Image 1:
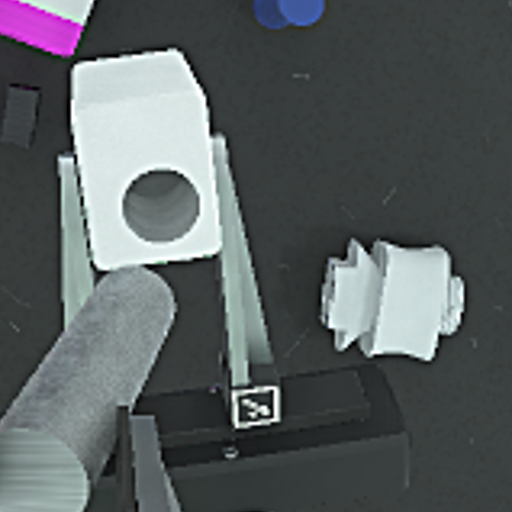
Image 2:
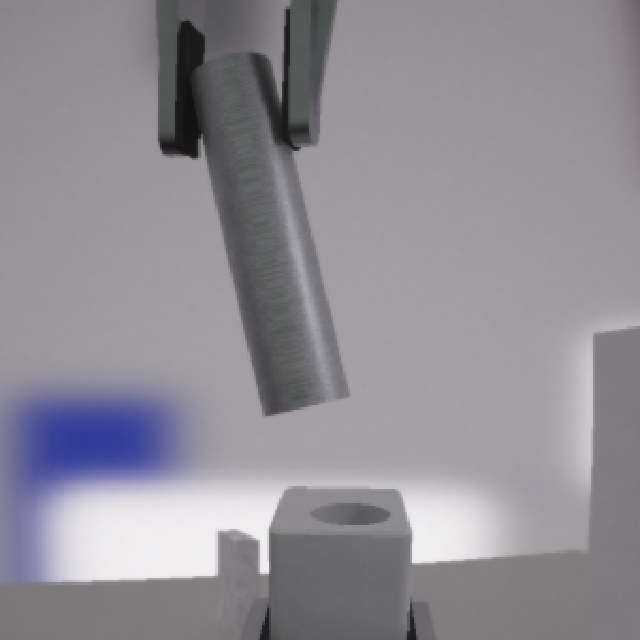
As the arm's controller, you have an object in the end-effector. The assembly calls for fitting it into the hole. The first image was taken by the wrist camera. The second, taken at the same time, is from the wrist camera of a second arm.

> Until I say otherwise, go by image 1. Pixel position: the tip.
(133, 305)
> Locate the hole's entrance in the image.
(161, 206)
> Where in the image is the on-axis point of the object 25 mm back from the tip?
(111, 344)
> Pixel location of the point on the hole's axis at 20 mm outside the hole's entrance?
(167, 232)
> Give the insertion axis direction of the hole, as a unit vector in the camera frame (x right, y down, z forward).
[0.03, -0.34, 0.94]
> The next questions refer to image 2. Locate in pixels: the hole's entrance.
(350, 513)
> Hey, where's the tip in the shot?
(307, 406)
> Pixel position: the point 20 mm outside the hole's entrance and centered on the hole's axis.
(352, 438)
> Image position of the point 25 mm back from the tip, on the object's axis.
(283, 303)
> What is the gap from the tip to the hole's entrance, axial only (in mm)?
30
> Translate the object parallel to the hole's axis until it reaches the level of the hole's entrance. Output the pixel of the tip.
(306, 528)
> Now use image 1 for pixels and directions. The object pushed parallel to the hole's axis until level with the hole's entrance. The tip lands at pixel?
(128, 260)
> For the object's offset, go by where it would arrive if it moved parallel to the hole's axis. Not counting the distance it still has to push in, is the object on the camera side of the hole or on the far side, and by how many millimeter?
On the far side, 14 mm.
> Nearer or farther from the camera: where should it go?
nearer
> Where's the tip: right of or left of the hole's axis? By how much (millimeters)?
11 mm left
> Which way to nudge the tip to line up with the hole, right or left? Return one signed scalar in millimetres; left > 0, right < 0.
-11
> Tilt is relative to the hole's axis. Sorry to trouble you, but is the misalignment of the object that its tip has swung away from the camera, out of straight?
Yes
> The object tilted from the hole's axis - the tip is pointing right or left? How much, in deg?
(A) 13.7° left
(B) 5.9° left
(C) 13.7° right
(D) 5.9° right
C
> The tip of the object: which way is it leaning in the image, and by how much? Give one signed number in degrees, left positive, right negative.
-13.7°
